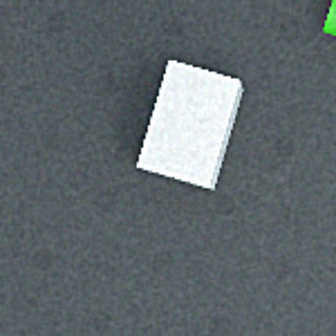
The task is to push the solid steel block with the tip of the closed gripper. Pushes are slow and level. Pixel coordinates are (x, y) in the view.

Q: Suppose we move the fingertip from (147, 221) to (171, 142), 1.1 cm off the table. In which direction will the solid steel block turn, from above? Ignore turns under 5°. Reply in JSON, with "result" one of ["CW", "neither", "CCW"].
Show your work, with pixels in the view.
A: In the view, it goes mostly up.
The center of mass is at (192, 126).
The push's line passes left of the center of mass.
Pushing up, left of the center of mass, turns it clockwise.
Answer: {"result": "CW"}
